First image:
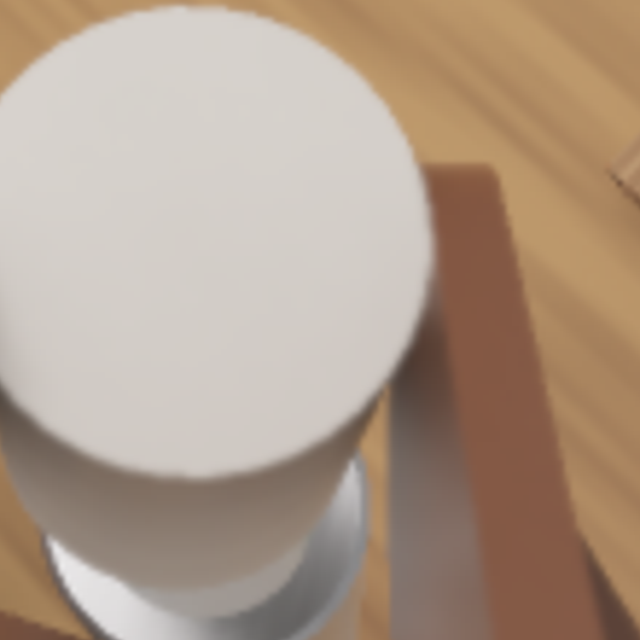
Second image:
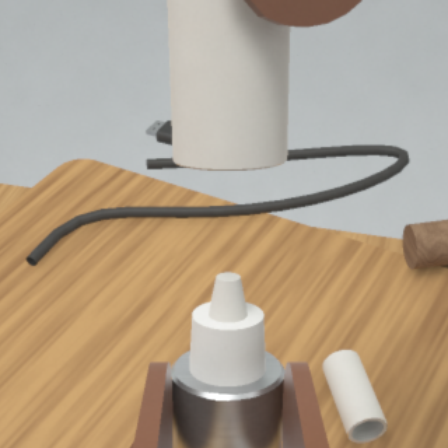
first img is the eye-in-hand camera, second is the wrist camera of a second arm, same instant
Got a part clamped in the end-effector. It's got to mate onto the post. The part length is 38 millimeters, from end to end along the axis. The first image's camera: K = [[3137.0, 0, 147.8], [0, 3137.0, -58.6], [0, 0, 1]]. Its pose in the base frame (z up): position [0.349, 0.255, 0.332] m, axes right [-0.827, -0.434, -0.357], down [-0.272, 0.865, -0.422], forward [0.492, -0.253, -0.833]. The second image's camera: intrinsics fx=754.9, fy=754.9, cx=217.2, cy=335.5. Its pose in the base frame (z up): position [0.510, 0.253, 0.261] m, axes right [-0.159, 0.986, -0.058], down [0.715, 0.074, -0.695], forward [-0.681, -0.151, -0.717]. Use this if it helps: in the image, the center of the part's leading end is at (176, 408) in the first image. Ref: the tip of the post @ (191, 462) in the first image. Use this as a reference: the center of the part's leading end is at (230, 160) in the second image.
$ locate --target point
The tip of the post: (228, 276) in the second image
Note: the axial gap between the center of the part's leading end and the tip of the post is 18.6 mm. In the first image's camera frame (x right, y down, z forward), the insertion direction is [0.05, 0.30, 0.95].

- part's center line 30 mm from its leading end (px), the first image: (187, 282)
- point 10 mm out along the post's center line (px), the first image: (183, 433)
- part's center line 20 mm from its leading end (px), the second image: (229, 15)
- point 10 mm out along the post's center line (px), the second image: (228, 216)
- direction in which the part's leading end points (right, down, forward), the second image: [0.01, 0.92, 0.39]
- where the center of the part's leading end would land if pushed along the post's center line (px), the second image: (229, 276)
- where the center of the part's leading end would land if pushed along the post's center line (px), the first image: (192, 465)

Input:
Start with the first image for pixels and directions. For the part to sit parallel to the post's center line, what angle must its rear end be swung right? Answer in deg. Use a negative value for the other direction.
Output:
-3

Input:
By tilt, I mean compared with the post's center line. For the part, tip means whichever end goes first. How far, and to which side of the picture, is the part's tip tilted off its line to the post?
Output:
3° to the left

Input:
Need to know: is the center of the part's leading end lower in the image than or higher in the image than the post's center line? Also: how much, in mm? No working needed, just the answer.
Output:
lower, 0.2 mm
